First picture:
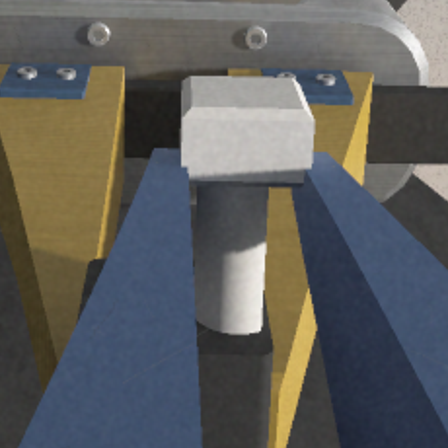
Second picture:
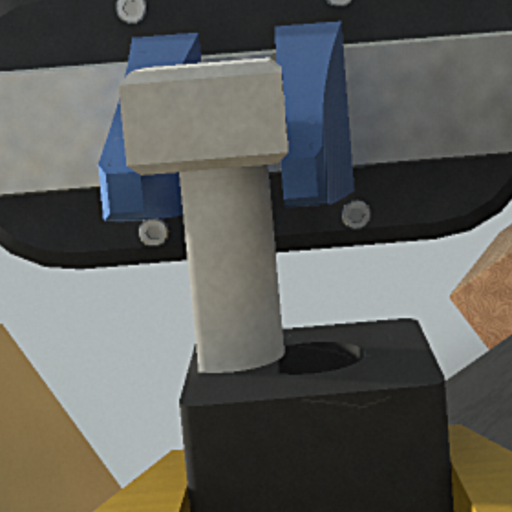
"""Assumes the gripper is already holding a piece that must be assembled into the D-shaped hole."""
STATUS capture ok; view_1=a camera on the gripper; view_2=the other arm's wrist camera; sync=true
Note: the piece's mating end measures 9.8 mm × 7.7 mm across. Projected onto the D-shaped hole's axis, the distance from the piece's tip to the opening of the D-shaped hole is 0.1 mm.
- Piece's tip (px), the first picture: (234, 312)
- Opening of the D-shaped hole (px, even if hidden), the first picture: (173, 302)
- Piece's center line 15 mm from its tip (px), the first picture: (240, 193)
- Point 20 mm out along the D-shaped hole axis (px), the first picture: (177, 144)
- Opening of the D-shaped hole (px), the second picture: (309, 357)
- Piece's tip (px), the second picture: (231, 356)
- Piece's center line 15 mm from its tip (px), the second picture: (216, 196)
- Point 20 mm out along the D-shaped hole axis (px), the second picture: (291, 139)
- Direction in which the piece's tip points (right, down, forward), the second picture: [0.08, 0.99, 0.13]
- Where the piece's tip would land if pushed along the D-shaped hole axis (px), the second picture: (232, 357)
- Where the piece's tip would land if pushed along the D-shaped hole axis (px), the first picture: (234, 312)
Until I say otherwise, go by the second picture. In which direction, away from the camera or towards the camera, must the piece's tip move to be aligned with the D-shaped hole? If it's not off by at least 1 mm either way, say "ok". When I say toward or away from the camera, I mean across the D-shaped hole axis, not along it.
Towards
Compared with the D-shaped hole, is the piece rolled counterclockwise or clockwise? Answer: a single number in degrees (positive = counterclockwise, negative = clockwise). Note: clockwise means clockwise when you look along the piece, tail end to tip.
0
